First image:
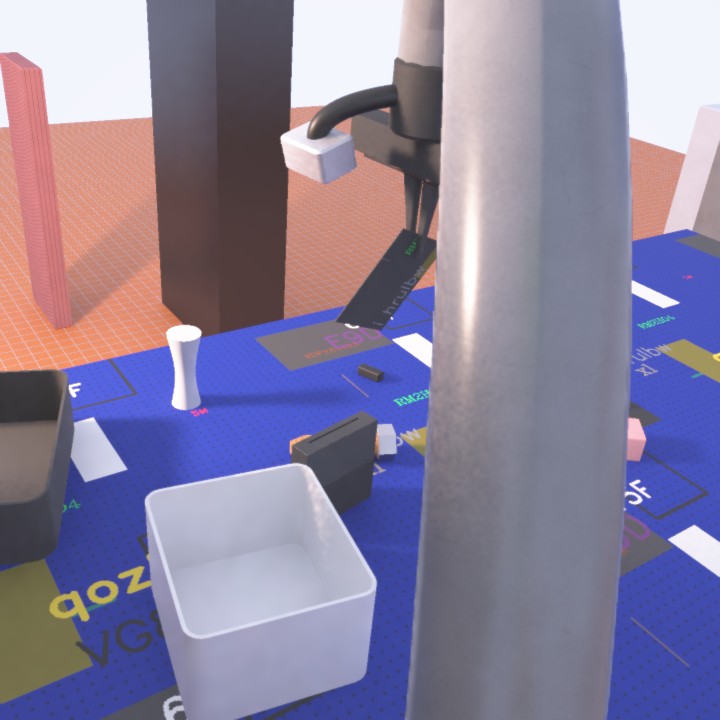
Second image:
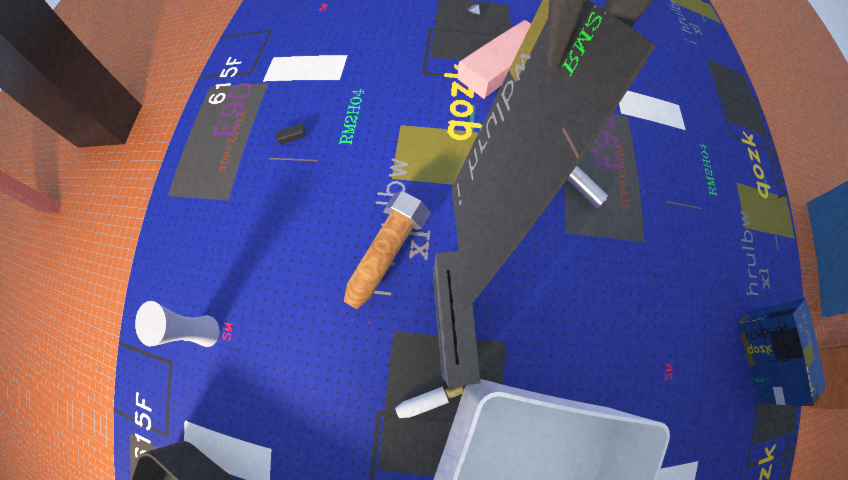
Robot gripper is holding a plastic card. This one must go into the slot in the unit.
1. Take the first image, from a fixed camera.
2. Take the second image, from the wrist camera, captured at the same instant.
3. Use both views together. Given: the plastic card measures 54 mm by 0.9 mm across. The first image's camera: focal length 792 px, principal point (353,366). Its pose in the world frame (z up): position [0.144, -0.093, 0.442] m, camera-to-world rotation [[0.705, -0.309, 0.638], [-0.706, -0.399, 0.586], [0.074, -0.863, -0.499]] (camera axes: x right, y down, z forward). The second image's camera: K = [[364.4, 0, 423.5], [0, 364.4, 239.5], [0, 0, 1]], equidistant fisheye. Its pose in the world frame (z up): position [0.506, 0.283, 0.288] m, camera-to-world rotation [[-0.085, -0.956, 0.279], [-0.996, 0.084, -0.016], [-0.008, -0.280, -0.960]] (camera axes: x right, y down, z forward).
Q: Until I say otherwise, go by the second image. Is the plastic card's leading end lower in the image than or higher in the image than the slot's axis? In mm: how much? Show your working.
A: Tip at (458,241), slot at (453,316)
Gap along the axis ≈ 85.8 mm
Pushed straight in, it lands at (445,282)
Its miss has a component of 34.0 px up in the image
Scale that way ≈ 1.74 px/mm
Offset = 34.0 / 1.74 = 19.5 mm
So: higher, 19.5 mm
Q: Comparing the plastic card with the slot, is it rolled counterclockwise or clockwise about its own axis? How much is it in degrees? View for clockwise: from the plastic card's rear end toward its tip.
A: clockwise, 7°
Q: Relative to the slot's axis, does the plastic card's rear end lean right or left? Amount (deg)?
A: right, 18°
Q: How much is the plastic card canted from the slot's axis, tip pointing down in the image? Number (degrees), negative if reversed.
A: 23
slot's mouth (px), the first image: (334,429)
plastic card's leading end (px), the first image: (358,326)
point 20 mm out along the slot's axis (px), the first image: (336,408)
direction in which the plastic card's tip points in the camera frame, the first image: [-0.56, 0.73, 0.40]
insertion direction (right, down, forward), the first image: [-0.07, 0.86, 0.50]
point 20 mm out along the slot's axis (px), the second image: (455,313)
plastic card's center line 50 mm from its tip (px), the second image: (526,122)
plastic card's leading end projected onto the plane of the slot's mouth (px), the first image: (350,419)
